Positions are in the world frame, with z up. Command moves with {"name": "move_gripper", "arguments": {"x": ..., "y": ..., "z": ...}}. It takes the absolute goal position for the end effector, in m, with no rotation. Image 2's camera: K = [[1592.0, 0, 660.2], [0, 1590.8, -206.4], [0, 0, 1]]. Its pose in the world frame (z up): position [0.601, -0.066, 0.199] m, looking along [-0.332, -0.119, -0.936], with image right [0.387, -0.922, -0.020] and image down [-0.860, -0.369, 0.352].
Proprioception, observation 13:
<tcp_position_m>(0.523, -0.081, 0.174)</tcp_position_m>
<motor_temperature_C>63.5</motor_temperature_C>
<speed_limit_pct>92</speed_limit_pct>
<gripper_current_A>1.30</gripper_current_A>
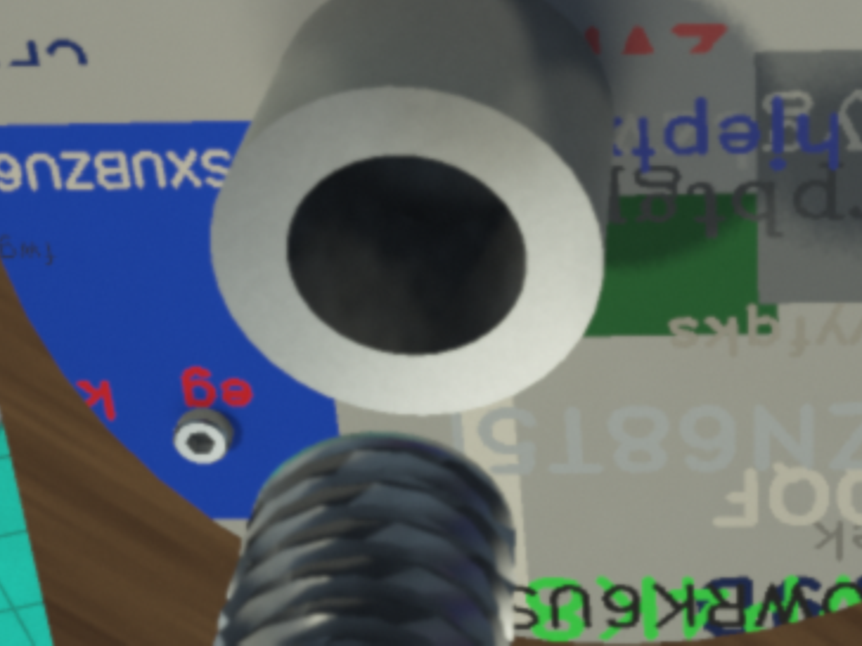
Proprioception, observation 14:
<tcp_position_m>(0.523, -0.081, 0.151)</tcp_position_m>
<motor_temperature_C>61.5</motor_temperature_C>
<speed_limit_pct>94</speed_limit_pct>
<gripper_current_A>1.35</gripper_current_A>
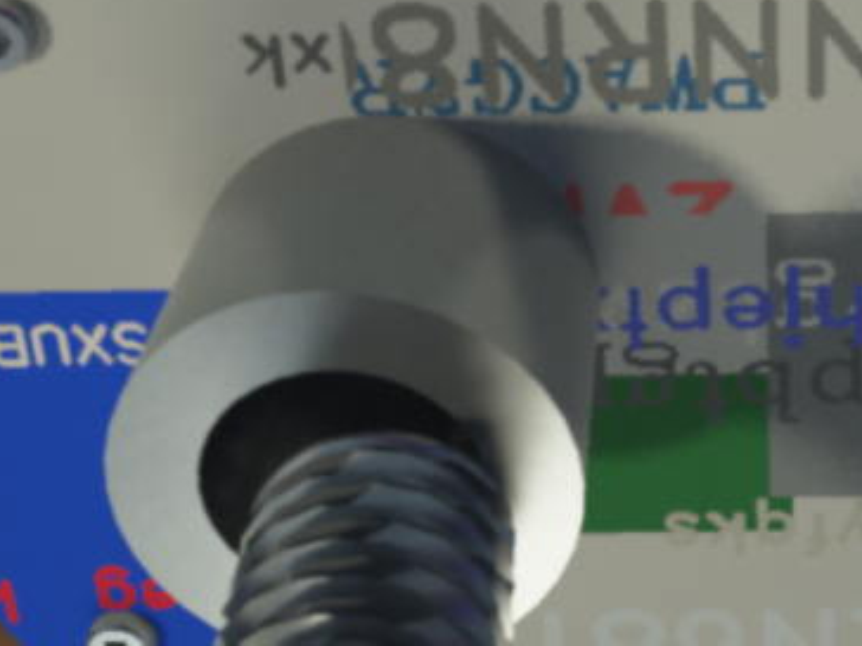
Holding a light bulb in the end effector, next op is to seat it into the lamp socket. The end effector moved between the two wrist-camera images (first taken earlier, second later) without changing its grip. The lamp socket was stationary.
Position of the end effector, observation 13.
(0.523, -0.081, 0.174)

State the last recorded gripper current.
1.35 A
